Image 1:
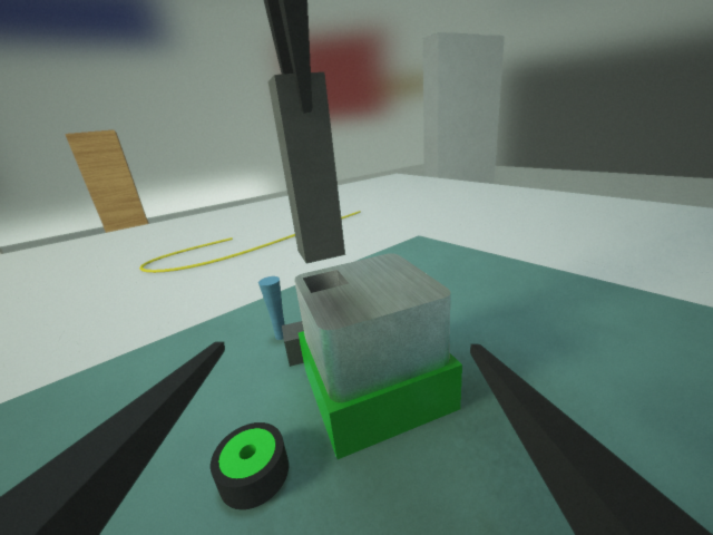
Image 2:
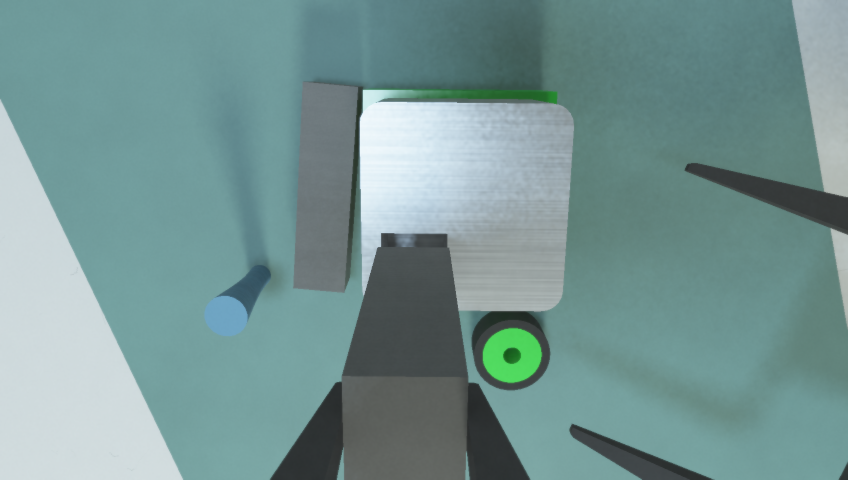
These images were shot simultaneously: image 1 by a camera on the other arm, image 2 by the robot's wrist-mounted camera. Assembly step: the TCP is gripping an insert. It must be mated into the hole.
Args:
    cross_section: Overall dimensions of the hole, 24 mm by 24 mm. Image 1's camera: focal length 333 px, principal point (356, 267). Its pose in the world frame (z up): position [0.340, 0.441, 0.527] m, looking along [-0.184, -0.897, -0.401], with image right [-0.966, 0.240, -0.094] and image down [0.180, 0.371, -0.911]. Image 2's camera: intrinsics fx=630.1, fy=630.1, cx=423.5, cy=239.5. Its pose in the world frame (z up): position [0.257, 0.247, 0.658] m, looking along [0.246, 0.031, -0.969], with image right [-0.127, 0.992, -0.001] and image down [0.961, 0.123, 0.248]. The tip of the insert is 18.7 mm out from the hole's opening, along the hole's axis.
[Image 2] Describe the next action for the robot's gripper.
It's lined up and straight, so push it straight in.
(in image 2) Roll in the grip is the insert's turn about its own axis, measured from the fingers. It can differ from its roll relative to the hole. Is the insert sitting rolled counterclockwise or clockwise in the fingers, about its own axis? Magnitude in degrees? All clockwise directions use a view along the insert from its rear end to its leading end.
0°
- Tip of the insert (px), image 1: (320, 253)
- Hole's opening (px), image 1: (325, 280)
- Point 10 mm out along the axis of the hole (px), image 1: (322, 266)
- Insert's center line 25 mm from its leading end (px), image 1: (315, 212)
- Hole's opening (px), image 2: (414, 265)
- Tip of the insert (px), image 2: (413, 281)
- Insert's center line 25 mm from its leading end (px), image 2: (411, 307)
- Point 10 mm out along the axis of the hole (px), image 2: (413, 273)
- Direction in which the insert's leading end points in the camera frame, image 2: [0.00, -0.25, 0.97]
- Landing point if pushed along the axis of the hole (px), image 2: (414, 265)
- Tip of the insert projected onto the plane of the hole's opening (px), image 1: (325, 280)
